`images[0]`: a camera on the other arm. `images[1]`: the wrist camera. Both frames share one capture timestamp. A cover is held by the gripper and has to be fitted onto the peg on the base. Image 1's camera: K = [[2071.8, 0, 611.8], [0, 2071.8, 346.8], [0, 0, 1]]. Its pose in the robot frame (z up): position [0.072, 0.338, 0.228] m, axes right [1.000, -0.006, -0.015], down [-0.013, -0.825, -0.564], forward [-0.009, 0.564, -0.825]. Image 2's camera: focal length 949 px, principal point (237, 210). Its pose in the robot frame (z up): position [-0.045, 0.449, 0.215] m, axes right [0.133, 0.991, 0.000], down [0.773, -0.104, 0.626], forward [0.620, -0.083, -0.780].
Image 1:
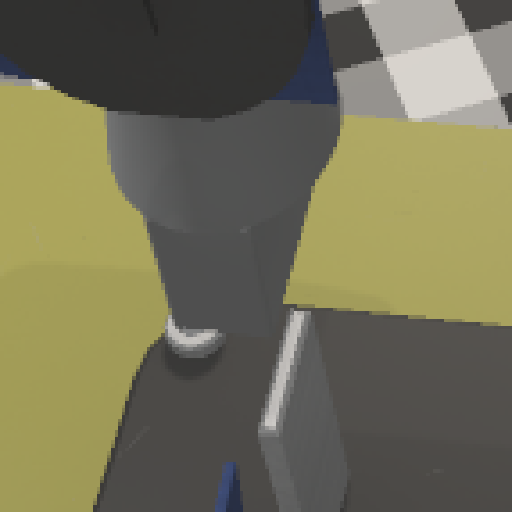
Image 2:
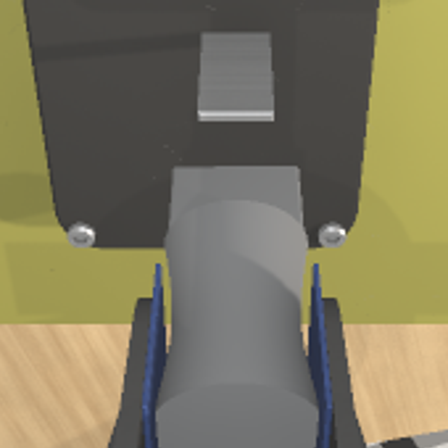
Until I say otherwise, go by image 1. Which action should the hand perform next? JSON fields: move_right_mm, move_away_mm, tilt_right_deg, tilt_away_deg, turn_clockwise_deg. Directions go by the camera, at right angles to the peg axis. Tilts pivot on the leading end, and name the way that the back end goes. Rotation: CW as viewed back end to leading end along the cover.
{"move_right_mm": -0.1, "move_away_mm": 0.0, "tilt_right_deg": -1, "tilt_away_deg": 0, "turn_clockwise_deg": 0}

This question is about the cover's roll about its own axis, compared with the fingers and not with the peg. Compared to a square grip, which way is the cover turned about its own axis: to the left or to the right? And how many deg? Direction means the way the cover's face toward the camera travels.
0°
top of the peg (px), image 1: (284, 368)
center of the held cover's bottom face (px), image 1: (250, 237)
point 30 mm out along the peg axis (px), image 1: (225, 144)
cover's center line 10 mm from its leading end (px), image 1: (233, 155)
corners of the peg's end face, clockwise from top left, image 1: (293, 312), (304, 313), (274, 427), (263, 426)
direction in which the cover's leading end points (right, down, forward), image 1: [-0.01, 0.57, 0.82]
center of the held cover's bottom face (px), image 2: (235, 185)
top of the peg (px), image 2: (235, 118)
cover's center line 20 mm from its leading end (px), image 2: (236, 277)
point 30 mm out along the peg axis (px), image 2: (235, 233)
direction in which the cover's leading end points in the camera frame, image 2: [0.00, -0.65, 0.76]
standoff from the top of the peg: 18.6 mm
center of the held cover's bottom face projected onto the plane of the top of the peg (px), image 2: (236, 118)
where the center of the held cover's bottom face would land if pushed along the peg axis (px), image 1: (285, 368)

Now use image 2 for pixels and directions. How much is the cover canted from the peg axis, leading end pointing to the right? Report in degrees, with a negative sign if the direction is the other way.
0
